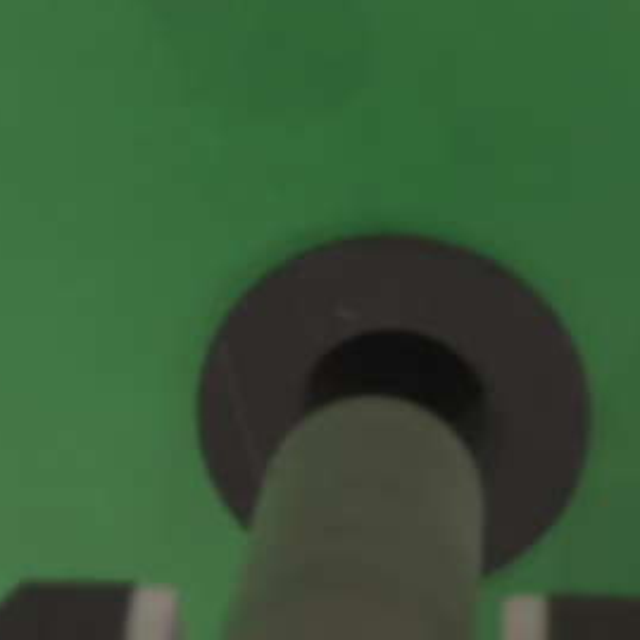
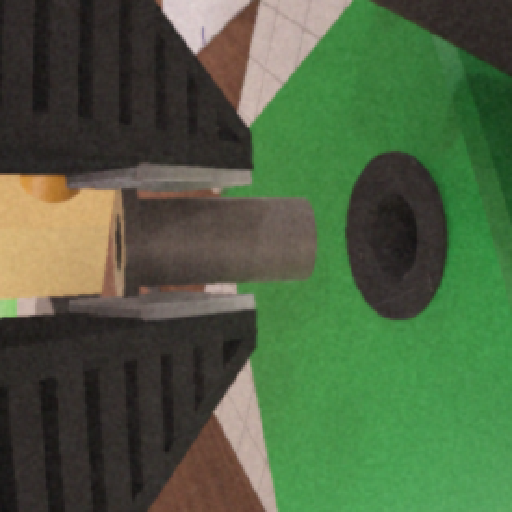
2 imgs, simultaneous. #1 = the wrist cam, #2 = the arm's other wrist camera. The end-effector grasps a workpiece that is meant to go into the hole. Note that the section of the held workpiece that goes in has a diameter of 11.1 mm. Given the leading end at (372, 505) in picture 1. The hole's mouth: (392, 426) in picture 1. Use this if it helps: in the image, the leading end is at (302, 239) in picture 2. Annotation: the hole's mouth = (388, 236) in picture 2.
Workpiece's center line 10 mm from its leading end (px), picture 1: (352, 621)
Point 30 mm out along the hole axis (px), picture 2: (179, 244)
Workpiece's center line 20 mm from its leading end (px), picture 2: (152, 242)
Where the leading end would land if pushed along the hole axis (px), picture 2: (374, 236)
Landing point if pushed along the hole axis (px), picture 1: (393, 372)
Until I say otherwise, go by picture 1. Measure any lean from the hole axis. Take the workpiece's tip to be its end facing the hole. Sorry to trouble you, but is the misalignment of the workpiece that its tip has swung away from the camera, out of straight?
Yes
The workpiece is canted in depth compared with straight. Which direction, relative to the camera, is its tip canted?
Away from the camera
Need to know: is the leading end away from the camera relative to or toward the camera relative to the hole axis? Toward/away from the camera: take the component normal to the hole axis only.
Toward
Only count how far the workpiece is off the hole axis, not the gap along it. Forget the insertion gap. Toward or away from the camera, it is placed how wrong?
Too much toward the camera
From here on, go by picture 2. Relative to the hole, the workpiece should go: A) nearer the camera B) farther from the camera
A
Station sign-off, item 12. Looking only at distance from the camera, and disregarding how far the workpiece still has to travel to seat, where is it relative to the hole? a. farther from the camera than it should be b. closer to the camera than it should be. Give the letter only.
a
